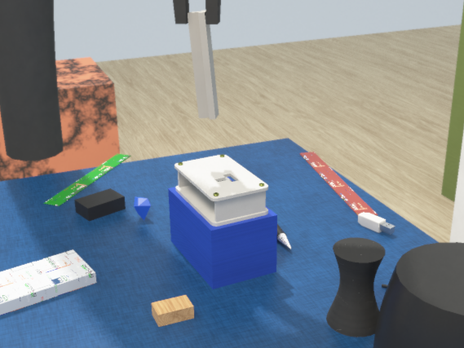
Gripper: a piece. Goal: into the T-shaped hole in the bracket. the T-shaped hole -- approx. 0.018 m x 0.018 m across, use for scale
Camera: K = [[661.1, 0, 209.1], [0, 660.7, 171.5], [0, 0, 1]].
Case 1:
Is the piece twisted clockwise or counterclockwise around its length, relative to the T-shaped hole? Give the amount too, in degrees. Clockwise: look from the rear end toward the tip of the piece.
Clockwise, 36°
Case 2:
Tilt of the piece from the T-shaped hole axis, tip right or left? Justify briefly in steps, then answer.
Tip at (208, 117)
50 mm back along its center line: (202, 61)
If it were straight, that would be at (206, 62)
The difference has a component of 4.3 px left
At about 1.15 px/mm, that's 4.3 / 1.15 = 3.7 mm
Its rear end leans asin(3.7 / 50) = 4° that way, so its tip points right
Answer: Right
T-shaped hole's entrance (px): (225, 178)
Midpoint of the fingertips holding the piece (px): (197, 22)
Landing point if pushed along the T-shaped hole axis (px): (209, 164)
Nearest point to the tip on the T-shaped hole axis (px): (224, 128)
